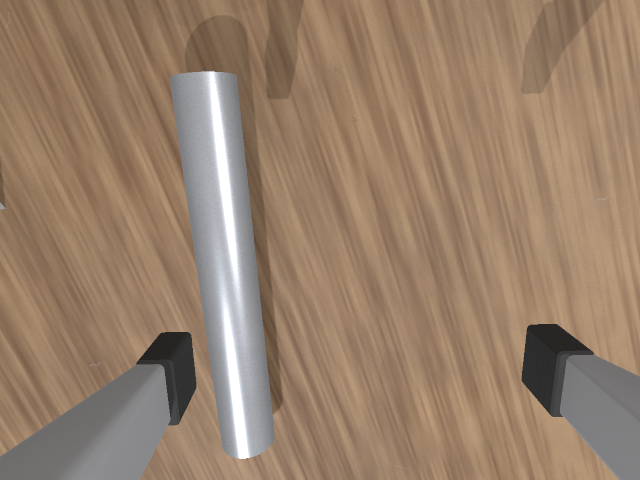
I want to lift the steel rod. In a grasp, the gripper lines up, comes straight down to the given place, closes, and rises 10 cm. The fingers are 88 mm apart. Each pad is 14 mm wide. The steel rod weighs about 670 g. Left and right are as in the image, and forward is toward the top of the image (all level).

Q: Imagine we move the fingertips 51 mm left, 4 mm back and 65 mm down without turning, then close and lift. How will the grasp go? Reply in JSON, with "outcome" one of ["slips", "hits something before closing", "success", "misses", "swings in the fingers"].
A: {"outcome": "slips"}
